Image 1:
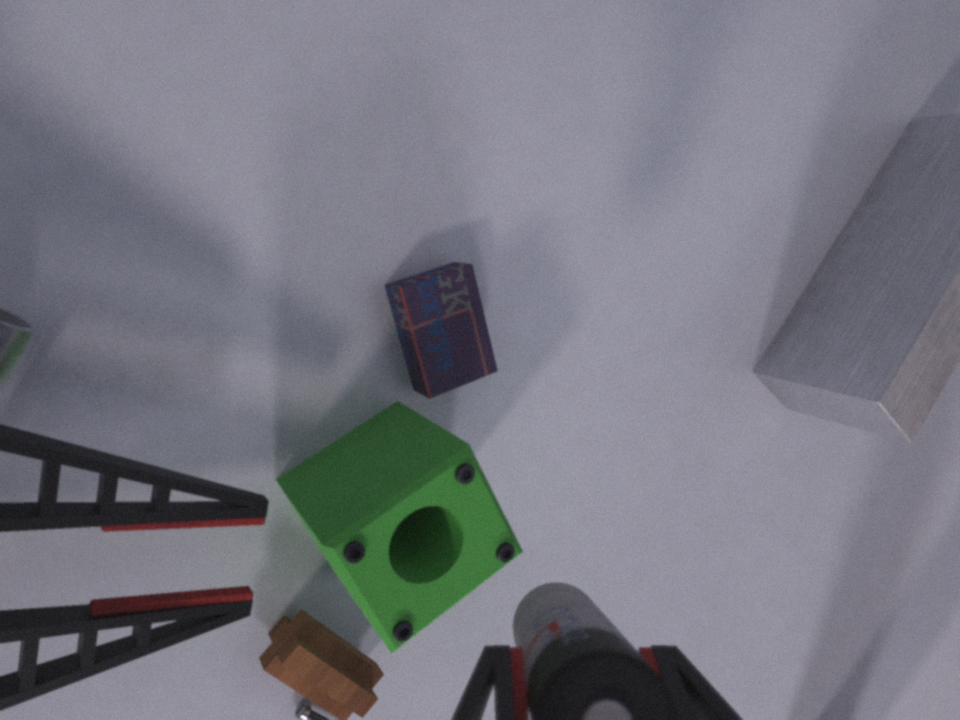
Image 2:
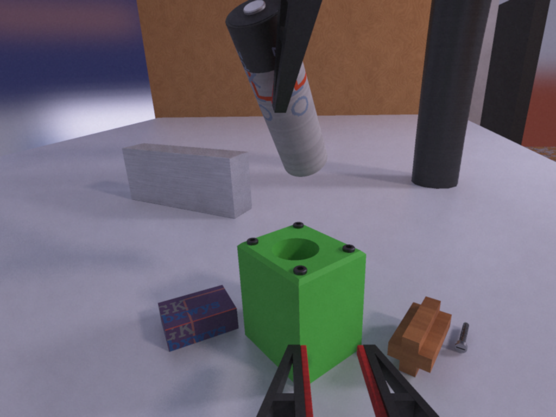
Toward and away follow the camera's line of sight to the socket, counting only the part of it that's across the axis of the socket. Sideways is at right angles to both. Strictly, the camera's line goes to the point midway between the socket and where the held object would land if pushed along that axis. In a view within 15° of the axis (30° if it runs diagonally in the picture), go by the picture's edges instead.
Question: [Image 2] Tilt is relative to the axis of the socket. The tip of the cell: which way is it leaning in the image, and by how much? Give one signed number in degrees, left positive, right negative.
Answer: -13°

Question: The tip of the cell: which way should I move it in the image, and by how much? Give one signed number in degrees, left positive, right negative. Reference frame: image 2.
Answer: 13°

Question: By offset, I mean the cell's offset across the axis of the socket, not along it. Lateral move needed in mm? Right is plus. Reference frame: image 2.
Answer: -5.4 mm

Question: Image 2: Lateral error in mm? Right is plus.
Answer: 5.4 mm

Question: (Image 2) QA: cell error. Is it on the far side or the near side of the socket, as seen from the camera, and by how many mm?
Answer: Far side, 19.4 mm

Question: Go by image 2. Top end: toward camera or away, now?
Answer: toward
